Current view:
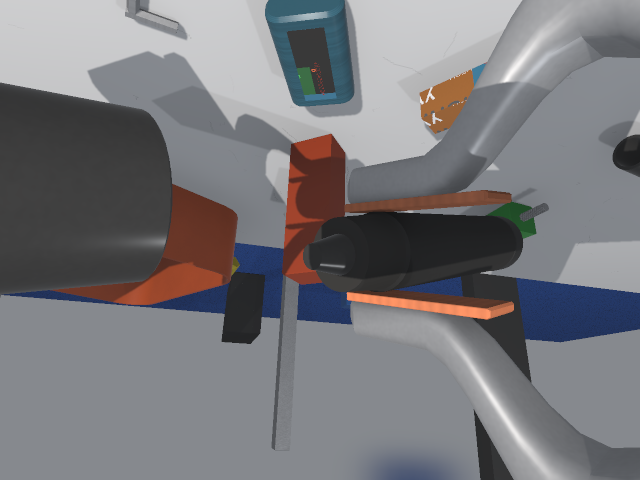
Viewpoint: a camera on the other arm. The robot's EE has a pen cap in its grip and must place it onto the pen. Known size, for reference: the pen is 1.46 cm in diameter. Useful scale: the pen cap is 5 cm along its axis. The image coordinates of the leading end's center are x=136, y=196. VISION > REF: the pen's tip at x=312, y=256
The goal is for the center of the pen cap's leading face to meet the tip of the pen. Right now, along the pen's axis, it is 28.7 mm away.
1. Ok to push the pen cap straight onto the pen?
No. Swing the pen cap's rear end 2.6 degrees toward the camera, pivoting on its leading end. Move the pen cap 8 mm down in the image and 1 mm away from the camera. Then slide it straight on.
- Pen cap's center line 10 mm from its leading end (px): x=28, y=191
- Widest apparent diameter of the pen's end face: 27 px
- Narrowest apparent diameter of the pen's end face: 19 px
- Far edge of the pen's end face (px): x=302, y=256
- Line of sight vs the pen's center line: 44.9 degrees
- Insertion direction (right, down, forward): [0.69, -0.02, 0.72]
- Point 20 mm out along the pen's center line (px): x=202, y=264
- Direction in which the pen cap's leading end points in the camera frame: [0.72, -0.02, 0.69]
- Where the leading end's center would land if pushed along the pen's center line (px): x=315, y=205
